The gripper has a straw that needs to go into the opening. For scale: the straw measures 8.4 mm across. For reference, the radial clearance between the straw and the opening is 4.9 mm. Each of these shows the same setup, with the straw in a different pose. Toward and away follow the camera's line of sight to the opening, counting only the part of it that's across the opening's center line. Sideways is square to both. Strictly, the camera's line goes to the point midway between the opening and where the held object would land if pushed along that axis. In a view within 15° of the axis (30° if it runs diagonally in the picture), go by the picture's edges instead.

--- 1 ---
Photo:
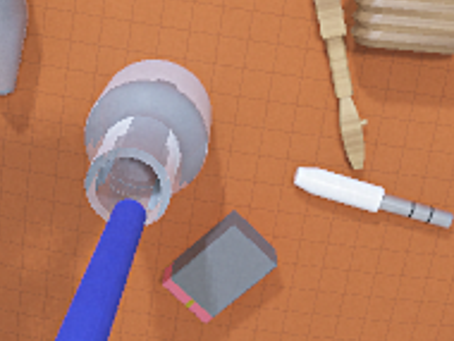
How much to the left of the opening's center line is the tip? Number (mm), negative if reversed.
-3
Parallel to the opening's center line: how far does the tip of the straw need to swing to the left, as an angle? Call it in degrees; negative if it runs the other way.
1
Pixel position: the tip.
(129, 215)
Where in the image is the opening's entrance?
(127, 188)
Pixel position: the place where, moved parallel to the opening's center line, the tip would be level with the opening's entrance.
(142, 177)
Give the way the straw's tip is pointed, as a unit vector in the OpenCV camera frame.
[-0.02, -0.08, 1.00]

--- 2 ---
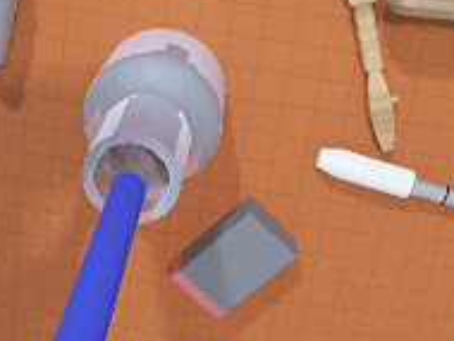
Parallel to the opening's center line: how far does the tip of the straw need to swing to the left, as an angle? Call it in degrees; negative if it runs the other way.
0
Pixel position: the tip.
(129, 188)
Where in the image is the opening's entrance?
(131, 179)
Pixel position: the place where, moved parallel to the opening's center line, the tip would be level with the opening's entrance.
(129, 188)
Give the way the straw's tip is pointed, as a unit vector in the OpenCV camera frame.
[-0.01, -0.17, 0.98]

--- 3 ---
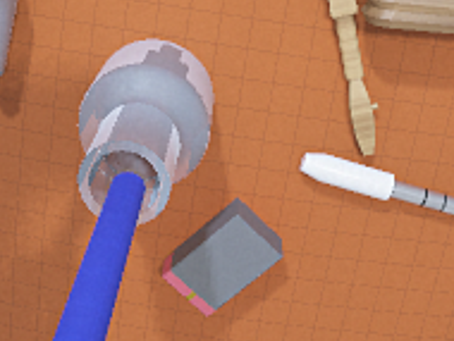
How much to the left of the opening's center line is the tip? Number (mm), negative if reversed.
-1
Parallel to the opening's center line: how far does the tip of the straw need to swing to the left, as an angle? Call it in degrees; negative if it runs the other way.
0
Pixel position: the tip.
(128, 188)
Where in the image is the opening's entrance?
(123, 184)
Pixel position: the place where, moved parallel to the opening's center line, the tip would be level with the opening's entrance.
(134, 169)
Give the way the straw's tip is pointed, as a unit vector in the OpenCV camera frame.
[-0.02, -0.17, 0.98]

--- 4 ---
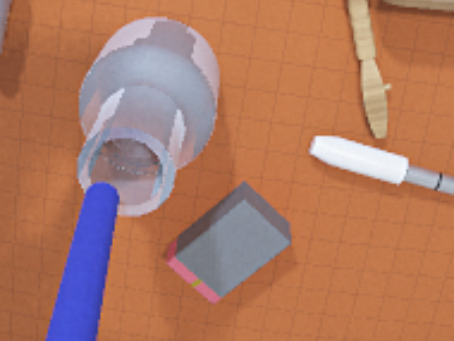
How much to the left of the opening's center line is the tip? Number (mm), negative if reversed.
3
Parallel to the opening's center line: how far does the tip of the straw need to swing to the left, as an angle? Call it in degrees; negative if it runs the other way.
-3
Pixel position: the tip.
(102, 198)
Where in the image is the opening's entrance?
(125, 172)
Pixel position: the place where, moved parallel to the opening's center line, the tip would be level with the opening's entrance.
(104, 192)
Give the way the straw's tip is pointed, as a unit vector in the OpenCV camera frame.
[-0.09, -0.14, 0.99]

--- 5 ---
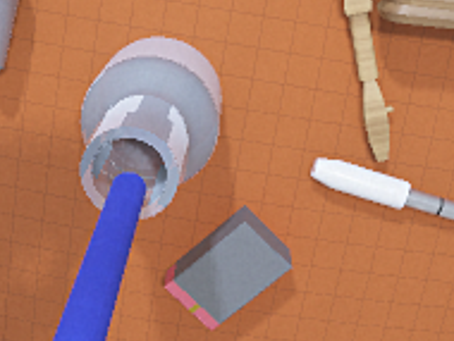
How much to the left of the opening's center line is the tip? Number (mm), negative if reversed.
-1
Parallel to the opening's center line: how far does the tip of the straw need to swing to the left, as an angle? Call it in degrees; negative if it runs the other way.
-1
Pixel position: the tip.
(129, 188)
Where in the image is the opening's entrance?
(129, 174)
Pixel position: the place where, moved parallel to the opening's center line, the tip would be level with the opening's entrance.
(129, 186)
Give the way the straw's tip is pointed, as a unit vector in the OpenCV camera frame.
[-0.01, -0.17, 0.98]

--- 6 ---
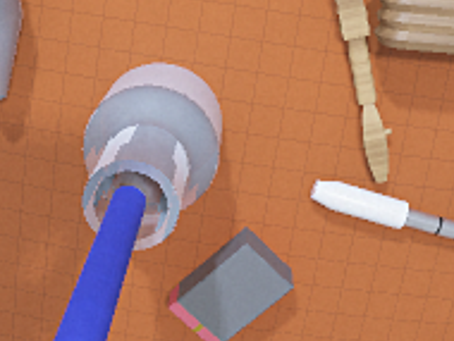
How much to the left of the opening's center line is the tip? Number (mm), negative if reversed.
1
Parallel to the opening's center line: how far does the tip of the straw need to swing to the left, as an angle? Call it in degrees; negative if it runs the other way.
0
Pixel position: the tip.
(128, 201)
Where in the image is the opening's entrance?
(130, 205)
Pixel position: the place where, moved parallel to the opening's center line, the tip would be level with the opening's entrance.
(130, 198)
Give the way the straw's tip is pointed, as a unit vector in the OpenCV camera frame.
[-0.02, -0.13, 0.99]

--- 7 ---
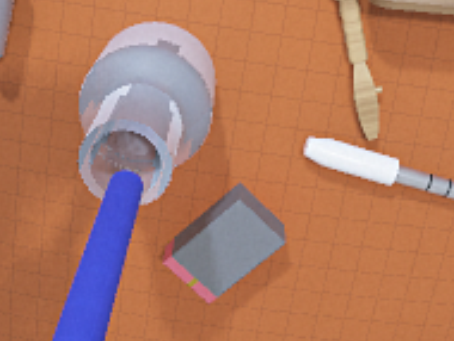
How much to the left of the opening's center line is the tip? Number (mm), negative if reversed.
-2
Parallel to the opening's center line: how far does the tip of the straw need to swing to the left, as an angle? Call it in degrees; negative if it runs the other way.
0
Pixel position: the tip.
(126, 186)
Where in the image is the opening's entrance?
(124, 164)
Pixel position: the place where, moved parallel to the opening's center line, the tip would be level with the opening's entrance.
(131, 170)
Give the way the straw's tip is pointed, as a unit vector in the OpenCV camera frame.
[-0.02, -0.18, 0.98]

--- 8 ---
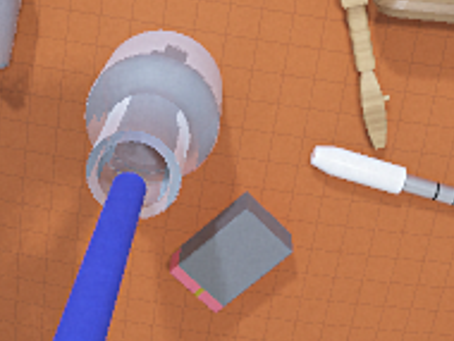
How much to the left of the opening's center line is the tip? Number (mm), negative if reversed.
0
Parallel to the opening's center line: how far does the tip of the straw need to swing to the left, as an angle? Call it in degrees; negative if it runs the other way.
0
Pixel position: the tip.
(129, 188)
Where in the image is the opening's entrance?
(133, 175)
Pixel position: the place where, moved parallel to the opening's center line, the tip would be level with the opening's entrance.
(133, 175)
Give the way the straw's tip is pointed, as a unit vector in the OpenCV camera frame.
[-0.01, -0.17, 0.98]
